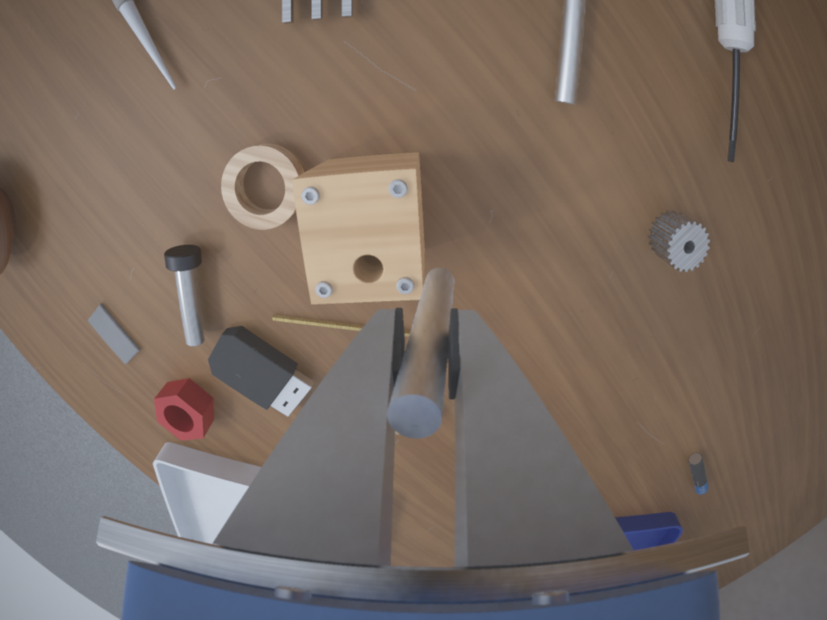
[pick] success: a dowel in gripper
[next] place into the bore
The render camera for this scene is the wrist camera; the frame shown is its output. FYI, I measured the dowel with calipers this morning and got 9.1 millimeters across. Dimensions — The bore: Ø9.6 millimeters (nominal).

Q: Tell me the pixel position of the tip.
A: [440, 281]
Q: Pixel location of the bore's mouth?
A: [368, 269]
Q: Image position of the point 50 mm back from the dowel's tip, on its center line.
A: [426, 355]
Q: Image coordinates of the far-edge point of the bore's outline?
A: [366, 282]
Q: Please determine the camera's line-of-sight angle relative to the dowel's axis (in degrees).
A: 18°
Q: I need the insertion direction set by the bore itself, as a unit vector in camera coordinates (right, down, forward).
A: [0.03, -0.45, 0.89]
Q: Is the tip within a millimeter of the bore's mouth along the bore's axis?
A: yes
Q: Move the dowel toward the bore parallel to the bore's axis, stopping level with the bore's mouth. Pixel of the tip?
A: [439, 280]
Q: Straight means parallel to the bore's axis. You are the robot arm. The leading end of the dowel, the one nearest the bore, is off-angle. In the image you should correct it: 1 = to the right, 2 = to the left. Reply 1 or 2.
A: 2
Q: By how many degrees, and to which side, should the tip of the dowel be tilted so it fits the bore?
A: 5° to the left
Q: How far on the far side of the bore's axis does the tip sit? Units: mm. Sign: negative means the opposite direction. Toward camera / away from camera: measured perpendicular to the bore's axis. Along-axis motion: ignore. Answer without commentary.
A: 0
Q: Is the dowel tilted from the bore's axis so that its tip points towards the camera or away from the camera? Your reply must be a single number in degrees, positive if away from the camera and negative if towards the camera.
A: 4
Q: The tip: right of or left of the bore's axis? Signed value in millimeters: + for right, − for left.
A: 23
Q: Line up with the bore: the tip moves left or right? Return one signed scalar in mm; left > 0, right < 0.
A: 23
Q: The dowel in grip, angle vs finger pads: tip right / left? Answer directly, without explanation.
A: right
